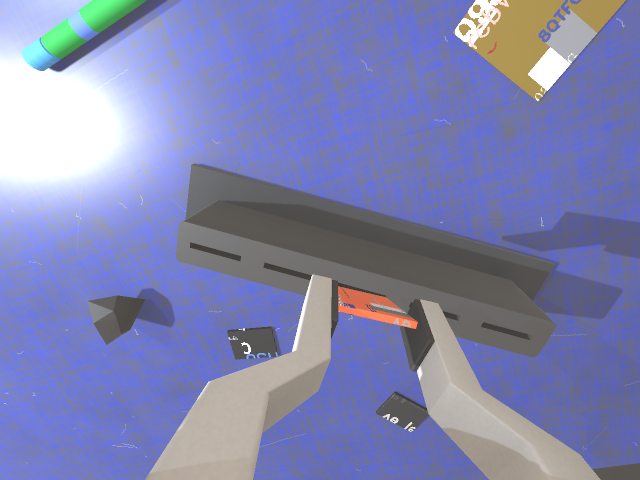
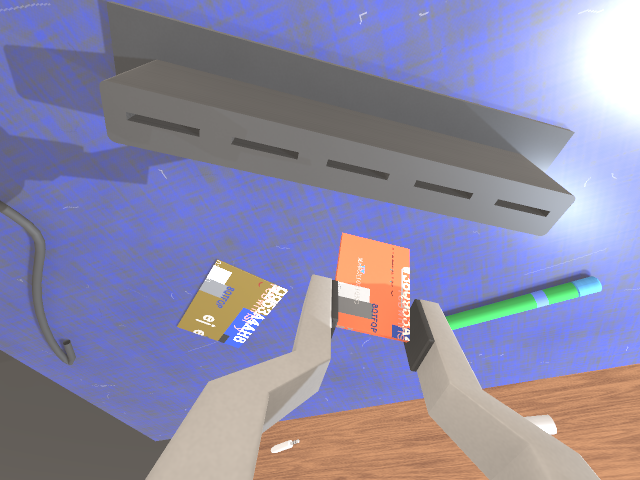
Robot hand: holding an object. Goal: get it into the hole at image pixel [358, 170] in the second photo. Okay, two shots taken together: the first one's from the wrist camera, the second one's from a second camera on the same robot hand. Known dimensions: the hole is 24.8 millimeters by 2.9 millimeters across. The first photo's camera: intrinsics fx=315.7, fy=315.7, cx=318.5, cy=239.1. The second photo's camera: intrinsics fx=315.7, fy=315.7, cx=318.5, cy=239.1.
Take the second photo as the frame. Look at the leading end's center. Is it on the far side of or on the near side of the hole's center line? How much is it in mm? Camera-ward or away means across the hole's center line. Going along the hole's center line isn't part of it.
15.1 mm to the far side

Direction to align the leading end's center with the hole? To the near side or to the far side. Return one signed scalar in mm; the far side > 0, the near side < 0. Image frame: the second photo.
-15.1

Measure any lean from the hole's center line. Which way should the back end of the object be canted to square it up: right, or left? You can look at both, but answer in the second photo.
It should be canted right.

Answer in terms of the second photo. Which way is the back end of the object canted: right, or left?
It's canted left.

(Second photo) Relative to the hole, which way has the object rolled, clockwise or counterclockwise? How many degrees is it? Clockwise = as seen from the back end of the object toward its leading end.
1° counterclockwise

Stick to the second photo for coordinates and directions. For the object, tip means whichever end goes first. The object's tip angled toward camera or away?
toward

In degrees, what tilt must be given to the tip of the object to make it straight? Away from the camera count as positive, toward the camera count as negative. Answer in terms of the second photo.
+16°

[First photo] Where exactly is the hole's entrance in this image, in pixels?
[362, 291]

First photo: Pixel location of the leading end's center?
[355, 293]

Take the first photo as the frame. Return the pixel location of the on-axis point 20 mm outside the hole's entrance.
[364, 316]

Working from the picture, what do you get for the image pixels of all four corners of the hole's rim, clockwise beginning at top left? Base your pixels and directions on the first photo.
[337, 282], [388, 296], [386, 301], [336, 287]

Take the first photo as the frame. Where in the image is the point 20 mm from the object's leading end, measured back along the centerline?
[367, 306]

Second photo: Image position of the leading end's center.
[375, 242]

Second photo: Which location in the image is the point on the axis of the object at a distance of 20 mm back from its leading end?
[371, 295]

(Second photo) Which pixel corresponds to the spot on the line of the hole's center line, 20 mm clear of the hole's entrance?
[363, 196]

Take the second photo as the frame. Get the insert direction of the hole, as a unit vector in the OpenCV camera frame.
[0.00, -0.61, 0.79]

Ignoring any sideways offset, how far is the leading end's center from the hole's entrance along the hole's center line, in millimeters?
26.4 mm

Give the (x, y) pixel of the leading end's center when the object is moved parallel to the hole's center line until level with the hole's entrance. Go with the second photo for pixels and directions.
[366, 202]

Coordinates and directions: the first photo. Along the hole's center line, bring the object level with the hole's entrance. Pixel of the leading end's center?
[354, 263]

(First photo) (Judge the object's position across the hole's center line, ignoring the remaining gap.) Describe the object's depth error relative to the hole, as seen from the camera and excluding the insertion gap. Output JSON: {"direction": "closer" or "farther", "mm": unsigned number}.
{"direction": "closer", "mm": 14.8}

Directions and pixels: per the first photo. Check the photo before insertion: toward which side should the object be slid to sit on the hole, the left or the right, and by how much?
The right, 2.8 mm

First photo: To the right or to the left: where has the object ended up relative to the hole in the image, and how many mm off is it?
To the left, 2.8 mm

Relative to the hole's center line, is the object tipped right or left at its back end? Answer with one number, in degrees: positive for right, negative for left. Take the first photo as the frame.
11

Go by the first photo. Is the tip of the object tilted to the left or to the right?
The tip is tilted to the left.
